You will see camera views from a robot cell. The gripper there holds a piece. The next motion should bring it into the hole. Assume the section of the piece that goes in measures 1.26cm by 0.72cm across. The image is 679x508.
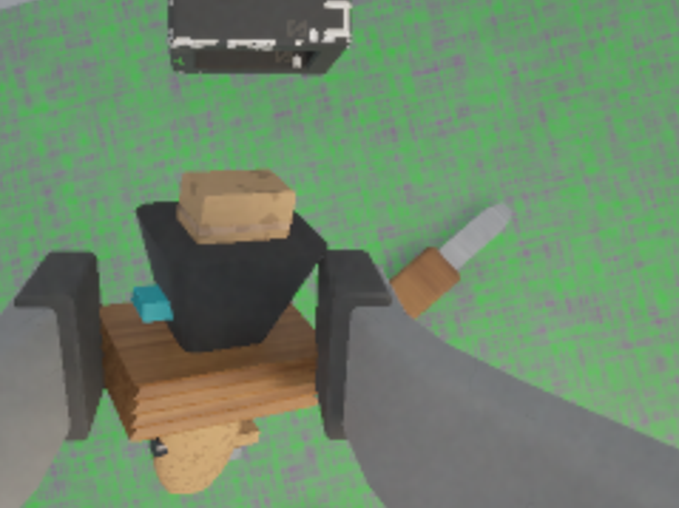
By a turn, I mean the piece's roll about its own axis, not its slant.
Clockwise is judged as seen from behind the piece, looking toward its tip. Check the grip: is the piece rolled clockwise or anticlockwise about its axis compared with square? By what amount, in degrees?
25 degrees clockwise
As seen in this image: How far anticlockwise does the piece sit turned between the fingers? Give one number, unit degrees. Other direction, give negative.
25
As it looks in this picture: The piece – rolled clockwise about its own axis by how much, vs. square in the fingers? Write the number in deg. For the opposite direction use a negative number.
-25
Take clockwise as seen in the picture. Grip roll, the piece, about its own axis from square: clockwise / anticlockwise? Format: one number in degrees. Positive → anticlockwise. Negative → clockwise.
25
